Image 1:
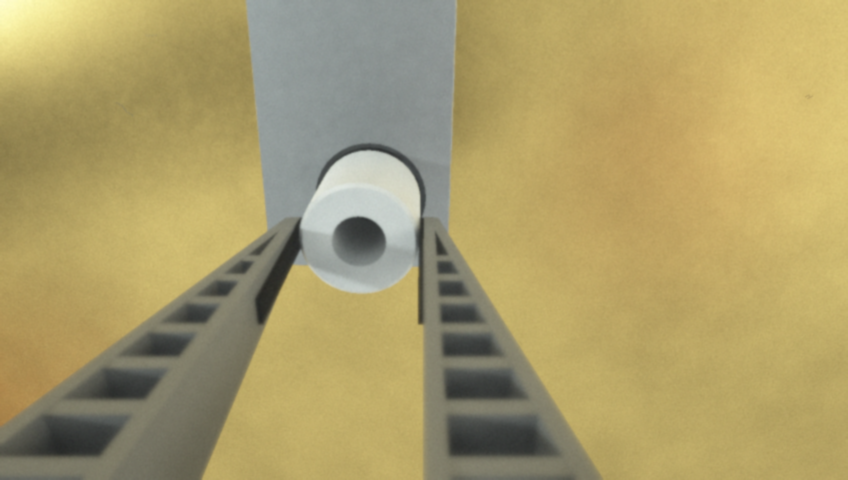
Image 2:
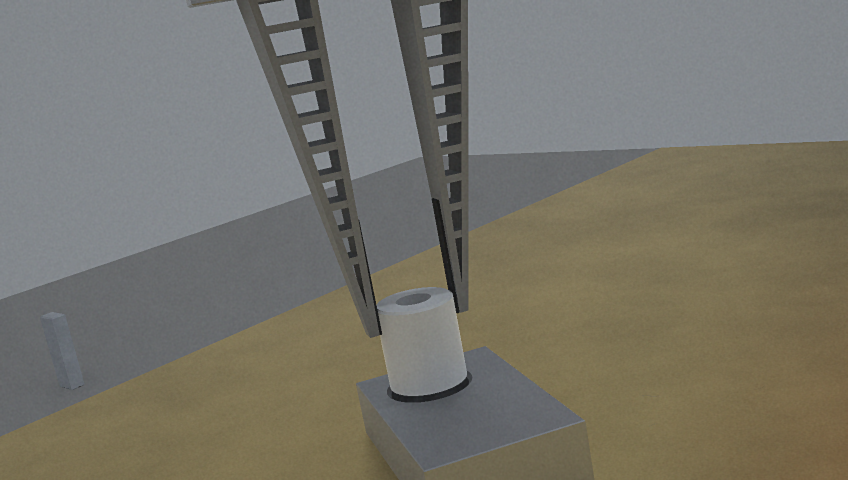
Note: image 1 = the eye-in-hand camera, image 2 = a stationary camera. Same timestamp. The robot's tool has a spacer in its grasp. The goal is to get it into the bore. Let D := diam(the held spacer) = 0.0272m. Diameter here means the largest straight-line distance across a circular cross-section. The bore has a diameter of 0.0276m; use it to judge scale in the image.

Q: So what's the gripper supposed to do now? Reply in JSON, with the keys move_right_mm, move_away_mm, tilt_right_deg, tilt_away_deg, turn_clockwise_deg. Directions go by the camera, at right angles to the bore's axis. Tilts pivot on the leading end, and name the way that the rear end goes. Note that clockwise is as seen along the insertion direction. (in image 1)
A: {"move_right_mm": 0.0, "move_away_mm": 0.0, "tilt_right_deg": 0, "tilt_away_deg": 0, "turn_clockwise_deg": 0}
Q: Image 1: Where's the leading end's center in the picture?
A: (370, 199)
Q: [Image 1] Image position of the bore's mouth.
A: (370, 197)
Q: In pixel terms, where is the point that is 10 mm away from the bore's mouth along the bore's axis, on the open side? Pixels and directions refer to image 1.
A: (367, 209)
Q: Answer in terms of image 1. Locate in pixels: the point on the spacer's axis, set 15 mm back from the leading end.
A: (365, 218)
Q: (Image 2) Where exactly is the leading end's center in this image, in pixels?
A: (428, 379)
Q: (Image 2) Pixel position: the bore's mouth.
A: (429, 384)
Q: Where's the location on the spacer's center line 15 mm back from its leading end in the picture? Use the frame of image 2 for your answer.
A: (420, 339)
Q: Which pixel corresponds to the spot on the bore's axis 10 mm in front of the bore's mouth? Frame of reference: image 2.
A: (424, 357)
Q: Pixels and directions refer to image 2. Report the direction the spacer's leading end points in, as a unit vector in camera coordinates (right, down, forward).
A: [0.18, 0.96, 0.23]
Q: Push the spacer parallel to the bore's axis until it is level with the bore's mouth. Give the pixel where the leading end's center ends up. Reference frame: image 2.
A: (429, 384)
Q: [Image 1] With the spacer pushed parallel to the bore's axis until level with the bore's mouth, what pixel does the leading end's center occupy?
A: (370, 197)
